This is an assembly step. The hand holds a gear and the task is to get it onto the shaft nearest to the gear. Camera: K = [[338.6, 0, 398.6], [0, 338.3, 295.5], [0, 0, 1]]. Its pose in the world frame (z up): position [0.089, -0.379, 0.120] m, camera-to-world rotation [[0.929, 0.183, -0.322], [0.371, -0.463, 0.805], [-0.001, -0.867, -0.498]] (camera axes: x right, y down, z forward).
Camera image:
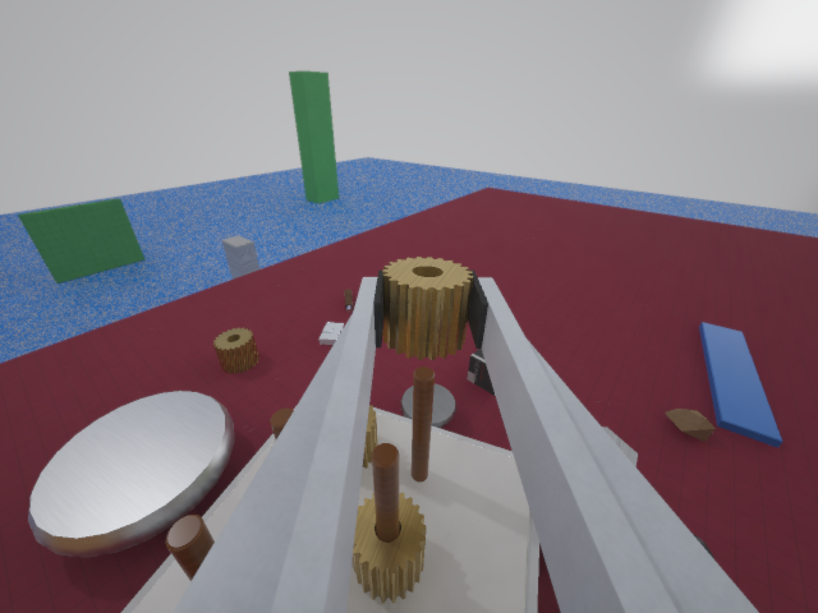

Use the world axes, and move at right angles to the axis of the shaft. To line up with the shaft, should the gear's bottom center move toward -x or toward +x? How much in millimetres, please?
1.0 mm -x
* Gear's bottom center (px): (423, 336)
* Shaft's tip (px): (424, 372)
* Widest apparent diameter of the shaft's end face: 18 px
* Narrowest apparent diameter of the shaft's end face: 12 px

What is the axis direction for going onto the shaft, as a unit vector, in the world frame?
[0.00, 0.00, -1.00]
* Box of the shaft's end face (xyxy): [415, 366, 433, 379]
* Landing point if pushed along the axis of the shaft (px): (421, 385)
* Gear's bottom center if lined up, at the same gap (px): (426, 324)
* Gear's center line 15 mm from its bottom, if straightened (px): (425, 296)

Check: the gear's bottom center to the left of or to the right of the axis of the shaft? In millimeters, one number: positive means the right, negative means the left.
-0.9

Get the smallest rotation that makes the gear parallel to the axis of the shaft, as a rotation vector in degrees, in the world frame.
[5, 0, 0]
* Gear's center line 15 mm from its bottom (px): (426, 295)
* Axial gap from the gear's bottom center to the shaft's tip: 22.2 mm

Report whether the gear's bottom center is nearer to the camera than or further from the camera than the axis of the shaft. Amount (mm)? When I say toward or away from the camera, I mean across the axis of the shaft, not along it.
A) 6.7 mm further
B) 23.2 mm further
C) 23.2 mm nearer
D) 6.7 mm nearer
D
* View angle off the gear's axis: 58 degrees
